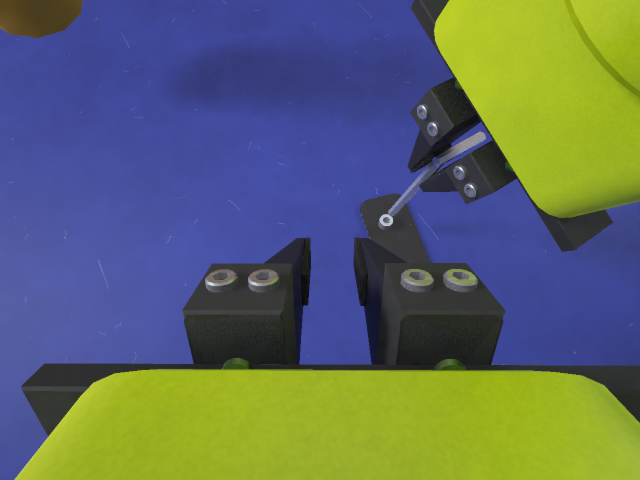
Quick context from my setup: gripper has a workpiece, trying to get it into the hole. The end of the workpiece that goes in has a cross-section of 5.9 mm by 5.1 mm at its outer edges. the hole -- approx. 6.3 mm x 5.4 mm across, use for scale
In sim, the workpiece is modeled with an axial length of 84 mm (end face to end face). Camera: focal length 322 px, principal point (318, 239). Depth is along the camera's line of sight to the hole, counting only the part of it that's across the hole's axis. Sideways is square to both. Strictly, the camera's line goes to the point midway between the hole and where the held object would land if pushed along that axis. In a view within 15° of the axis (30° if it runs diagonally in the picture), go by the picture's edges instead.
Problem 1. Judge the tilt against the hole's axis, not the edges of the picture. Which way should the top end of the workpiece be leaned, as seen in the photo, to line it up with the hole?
Left
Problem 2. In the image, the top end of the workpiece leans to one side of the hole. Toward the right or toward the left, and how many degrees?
Toward the right, 8°
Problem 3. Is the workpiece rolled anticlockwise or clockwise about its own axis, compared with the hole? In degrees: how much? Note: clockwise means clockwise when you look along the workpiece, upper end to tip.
Hard to tell from this view: probably between 5° anticlockwise and 41° anticlockwise. I'd look again from closer, or from another side.
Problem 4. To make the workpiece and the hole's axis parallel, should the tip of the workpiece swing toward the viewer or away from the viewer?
toward
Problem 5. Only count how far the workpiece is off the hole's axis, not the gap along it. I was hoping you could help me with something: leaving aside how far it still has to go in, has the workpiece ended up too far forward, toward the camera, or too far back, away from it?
forward
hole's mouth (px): (386, 220)
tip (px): (391, 213)
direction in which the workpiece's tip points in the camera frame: [-0.09, 0.26, 0.96]
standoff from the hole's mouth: 16.7 mm
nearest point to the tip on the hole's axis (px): (390, 211)
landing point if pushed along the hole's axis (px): (387, 222)
